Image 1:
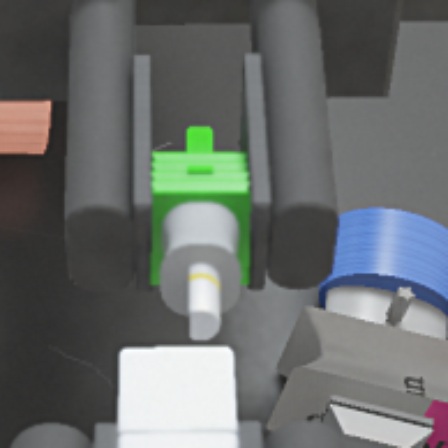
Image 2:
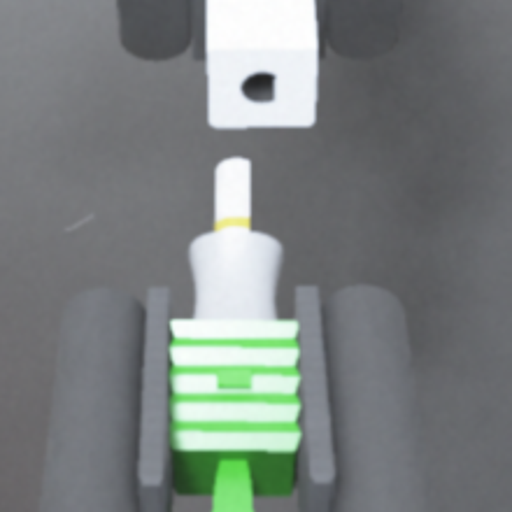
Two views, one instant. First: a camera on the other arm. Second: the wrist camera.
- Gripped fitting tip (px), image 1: (200, 324)
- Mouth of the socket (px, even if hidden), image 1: (176, 387)
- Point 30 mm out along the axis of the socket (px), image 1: (173, 198)
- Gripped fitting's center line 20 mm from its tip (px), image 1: (200, 237)
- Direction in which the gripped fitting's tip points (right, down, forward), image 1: [-0.01, 0.48, -0.88]
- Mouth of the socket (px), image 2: (262, 87)
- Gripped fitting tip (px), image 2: (237, 169)
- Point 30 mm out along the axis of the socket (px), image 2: (269, 315)
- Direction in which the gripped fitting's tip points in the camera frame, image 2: [0.02, -0.85, 0.53]
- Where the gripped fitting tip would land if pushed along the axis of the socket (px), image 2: (236, 97)
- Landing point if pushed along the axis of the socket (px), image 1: (203, 396)
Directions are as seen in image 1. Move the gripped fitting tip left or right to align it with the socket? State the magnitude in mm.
2.6 mm left
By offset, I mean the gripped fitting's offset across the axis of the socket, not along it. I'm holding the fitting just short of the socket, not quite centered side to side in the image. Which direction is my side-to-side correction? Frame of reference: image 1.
Leftward.
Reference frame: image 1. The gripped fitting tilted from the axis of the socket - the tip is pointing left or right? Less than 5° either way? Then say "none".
none
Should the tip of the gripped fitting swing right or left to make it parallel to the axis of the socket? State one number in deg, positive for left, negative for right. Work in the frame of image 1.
-0.9
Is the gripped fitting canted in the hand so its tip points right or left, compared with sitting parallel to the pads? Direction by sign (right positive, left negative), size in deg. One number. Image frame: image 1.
-1.5
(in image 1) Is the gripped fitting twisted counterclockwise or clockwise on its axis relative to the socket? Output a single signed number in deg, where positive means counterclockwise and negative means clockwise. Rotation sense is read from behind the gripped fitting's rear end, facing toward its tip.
0.0
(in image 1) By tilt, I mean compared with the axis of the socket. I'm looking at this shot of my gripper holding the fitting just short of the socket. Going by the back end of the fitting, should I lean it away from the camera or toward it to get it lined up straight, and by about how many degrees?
Toward the camera, 12.7°
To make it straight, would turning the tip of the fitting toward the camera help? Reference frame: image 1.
No
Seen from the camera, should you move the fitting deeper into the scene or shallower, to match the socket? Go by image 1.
Shallower
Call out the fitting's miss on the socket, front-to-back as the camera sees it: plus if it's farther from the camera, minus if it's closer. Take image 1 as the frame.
+1.4 mm
